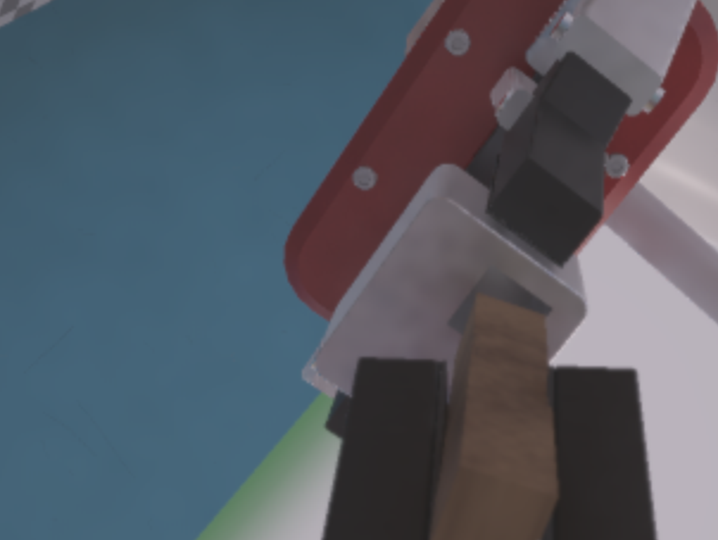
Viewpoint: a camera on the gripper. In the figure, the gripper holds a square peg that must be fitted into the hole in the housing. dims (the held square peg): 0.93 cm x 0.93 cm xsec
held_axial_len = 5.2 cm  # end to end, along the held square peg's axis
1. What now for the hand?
Roll the square peg 18° clockwise, as seen from its back end. Then guide it straight in.
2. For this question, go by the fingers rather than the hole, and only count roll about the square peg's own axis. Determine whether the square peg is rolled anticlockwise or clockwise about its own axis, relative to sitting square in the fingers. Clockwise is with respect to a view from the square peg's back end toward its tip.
Clockwise
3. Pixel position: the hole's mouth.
(499, 316)
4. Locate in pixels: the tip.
(499, 336)
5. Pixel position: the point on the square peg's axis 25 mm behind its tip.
(496, 409)
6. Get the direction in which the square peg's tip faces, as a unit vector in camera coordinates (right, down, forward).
[0.01, -0.43, 0.90]
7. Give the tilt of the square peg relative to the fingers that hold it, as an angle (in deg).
32
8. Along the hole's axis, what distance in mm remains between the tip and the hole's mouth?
9 mm
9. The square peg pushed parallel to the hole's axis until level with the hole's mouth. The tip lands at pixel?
(500, 314)
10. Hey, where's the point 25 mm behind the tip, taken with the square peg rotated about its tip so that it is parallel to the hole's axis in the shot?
(498, 410)
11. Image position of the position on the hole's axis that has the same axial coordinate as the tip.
(499, 338)
